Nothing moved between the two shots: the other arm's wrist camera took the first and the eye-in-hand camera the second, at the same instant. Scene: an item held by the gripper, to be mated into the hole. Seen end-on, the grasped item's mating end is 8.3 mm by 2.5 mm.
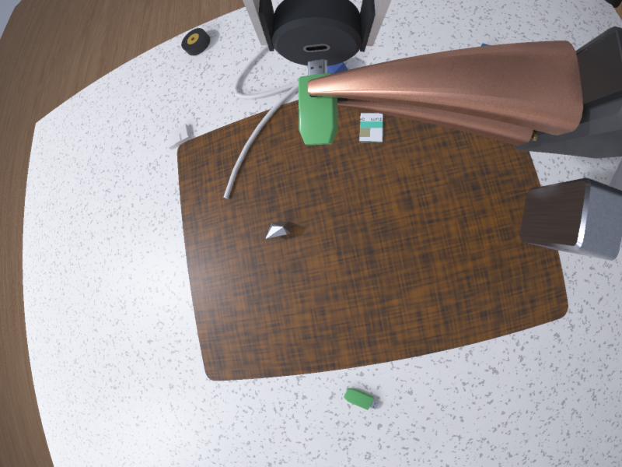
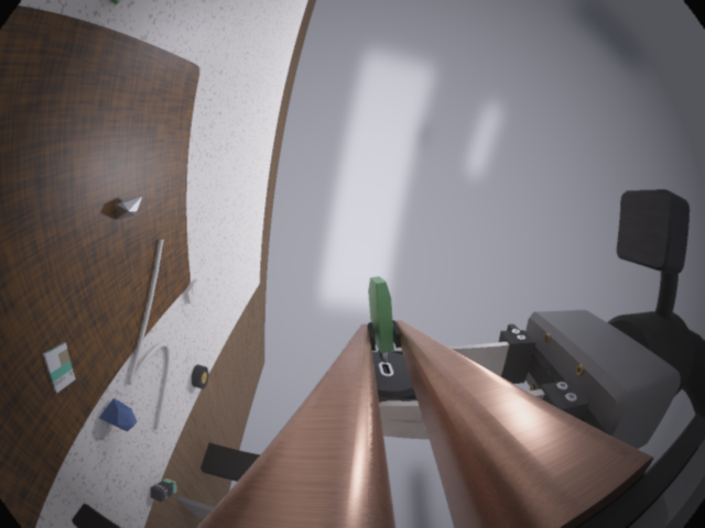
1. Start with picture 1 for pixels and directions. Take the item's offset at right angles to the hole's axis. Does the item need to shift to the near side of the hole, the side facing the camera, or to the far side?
near

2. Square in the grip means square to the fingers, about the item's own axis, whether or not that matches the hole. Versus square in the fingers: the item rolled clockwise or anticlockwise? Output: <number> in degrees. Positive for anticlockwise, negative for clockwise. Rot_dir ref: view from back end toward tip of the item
10

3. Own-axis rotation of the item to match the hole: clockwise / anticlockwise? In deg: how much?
7° clockwise

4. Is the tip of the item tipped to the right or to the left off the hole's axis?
left

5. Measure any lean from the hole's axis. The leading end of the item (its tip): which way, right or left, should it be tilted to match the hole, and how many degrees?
Right, 2°

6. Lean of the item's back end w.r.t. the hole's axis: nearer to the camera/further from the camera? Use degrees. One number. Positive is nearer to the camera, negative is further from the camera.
-10

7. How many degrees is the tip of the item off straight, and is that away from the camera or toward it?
10°, toward the camera
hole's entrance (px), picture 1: [316, 48]
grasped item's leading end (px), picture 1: [317, 61]
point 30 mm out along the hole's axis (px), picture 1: [314, 112]
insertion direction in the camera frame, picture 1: [0.03, -1.00, 0.02]
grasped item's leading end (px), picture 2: [383, 358]
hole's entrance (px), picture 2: [386, 368]
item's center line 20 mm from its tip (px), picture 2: [380, 316]
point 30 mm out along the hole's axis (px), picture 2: [395, 306]
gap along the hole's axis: 5.4 mm
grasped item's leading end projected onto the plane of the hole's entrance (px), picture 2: [381, 368]
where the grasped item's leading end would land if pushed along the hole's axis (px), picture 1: [317, 50]
